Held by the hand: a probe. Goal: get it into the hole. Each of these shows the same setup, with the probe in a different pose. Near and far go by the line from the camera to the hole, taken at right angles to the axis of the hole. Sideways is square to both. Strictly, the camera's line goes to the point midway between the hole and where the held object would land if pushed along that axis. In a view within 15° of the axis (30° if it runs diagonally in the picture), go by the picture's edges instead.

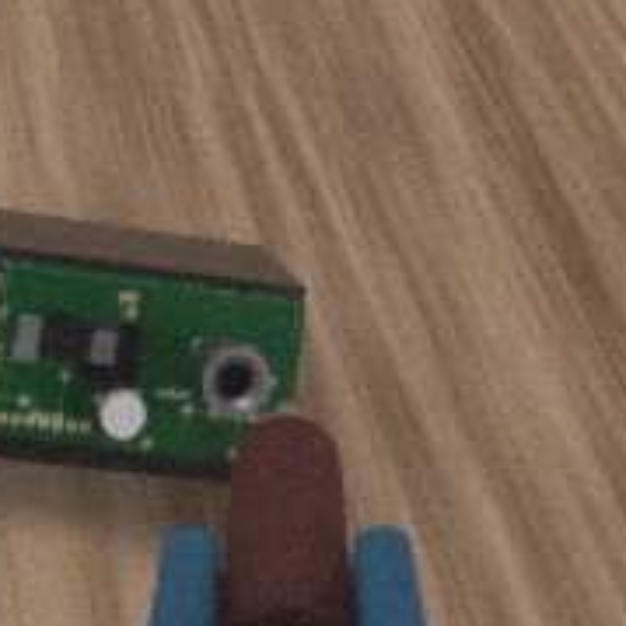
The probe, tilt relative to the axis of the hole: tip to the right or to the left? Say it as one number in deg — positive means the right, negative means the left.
+13
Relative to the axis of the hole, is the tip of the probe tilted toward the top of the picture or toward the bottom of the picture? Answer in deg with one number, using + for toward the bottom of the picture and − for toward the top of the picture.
-13
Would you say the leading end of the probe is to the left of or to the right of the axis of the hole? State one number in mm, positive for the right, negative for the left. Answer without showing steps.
+3.9
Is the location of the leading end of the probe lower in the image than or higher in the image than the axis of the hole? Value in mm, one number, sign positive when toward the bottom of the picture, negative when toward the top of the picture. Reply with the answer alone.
+0.9
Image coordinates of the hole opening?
[236, 382]

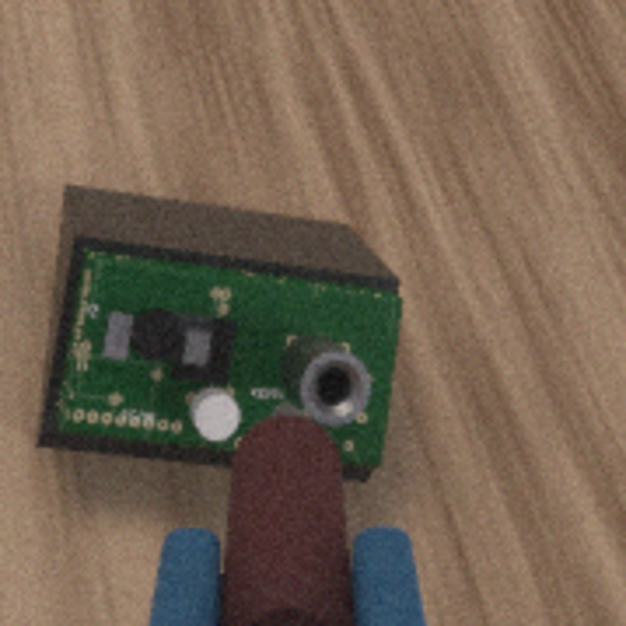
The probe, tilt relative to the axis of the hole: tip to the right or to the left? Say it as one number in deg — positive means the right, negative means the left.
+12
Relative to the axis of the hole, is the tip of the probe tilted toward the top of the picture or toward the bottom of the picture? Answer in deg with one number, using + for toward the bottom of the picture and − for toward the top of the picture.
-9
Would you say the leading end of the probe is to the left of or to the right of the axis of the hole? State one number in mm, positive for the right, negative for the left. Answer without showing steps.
-8.4
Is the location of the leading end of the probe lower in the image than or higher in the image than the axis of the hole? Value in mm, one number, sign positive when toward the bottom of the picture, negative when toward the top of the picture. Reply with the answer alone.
+0.7
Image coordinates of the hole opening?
[335, 388]

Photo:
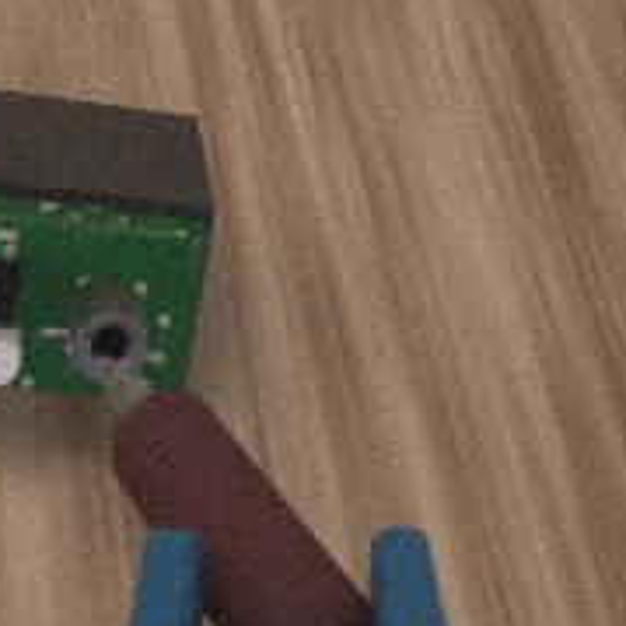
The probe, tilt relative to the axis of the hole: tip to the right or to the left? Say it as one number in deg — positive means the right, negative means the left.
-17
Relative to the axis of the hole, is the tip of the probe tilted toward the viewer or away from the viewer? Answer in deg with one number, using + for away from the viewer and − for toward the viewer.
-9
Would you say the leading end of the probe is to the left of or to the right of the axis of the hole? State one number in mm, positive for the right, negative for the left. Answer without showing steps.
-1.3
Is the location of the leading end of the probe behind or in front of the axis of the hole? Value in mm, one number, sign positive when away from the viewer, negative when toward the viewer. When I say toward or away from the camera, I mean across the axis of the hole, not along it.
+0.2
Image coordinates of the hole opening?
[110, 348]

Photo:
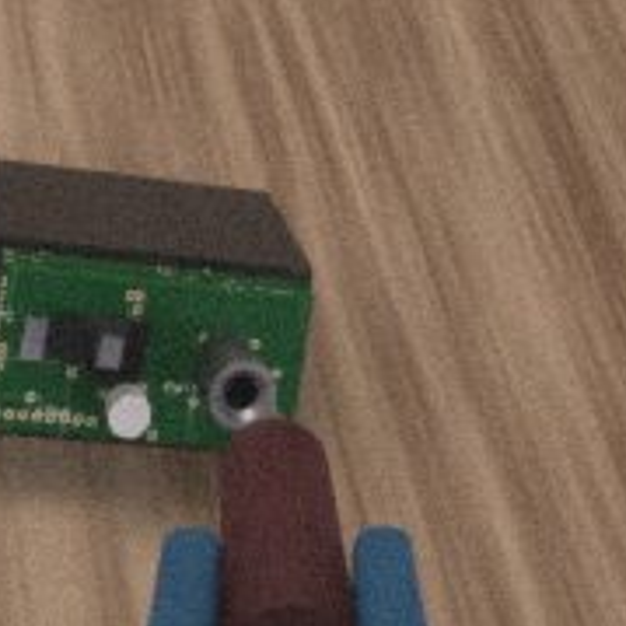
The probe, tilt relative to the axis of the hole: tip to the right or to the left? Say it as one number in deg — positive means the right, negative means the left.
+10
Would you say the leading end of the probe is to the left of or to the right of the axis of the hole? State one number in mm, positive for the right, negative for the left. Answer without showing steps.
+2.2
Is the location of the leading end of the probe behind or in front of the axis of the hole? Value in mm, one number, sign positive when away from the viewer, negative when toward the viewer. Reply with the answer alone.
-2.3
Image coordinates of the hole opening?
[242, 395]

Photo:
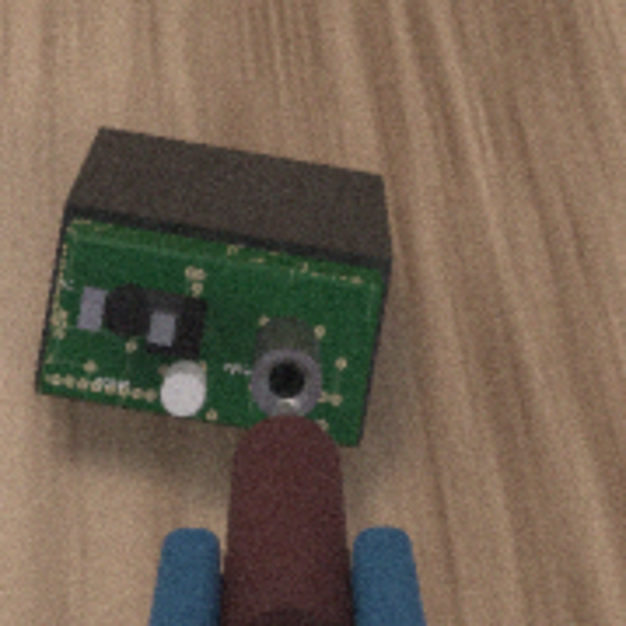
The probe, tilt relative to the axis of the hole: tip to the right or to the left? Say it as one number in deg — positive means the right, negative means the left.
0
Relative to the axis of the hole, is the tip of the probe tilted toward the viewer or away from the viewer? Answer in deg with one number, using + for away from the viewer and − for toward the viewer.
0
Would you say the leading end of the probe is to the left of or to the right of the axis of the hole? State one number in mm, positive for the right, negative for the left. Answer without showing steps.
0.0
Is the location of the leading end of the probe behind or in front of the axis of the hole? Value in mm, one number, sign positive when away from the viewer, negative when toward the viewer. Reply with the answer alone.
0.0
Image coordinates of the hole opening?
[286, 383]

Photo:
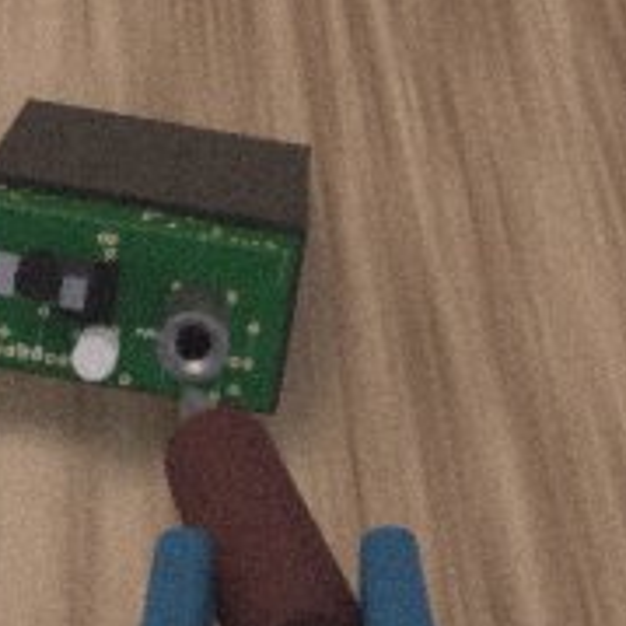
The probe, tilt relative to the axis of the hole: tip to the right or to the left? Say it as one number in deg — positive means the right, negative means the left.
-15
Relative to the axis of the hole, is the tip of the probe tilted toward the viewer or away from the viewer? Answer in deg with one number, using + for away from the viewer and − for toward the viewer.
0
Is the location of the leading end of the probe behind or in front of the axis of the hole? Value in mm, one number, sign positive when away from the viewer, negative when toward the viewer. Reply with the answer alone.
+2.5
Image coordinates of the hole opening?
[192, 346]

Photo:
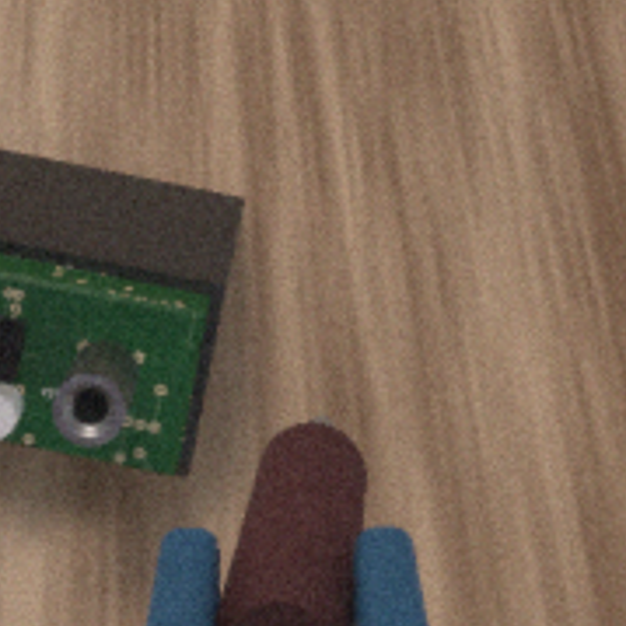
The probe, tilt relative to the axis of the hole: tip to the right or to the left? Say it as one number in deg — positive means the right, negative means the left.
+4
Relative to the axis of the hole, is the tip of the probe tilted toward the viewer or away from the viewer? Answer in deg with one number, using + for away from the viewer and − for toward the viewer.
0
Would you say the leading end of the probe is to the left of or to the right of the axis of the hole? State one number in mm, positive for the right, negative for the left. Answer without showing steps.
+32.8
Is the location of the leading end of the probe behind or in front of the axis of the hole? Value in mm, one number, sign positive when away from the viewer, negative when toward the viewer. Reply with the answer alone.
-7.9
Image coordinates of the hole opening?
[88, 410]

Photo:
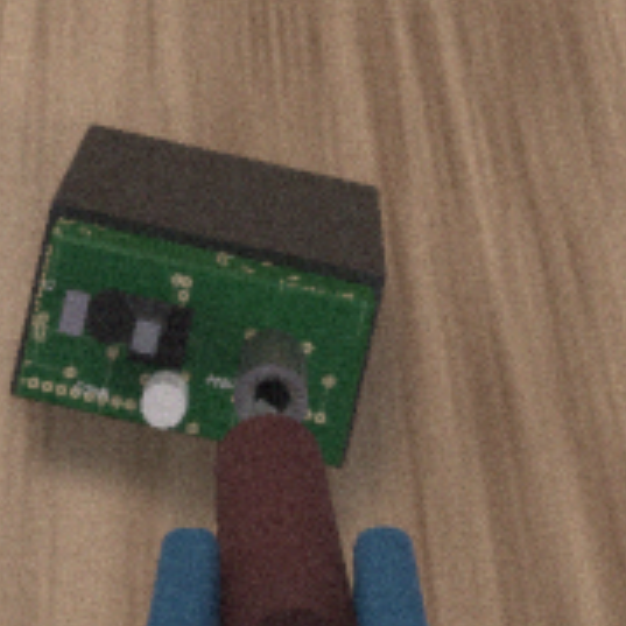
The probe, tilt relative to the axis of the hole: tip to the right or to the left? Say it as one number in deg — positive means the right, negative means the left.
-4
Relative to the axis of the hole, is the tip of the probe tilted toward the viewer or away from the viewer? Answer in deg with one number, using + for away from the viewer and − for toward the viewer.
0
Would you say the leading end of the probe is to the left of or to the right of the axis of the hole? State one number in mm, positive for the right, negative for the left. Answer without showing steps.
-1.5
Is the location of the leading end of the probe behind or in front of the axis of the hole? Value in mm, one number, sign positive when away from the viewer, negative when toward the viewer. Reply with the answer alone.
-0.1
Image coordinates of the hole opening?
[271, 400]
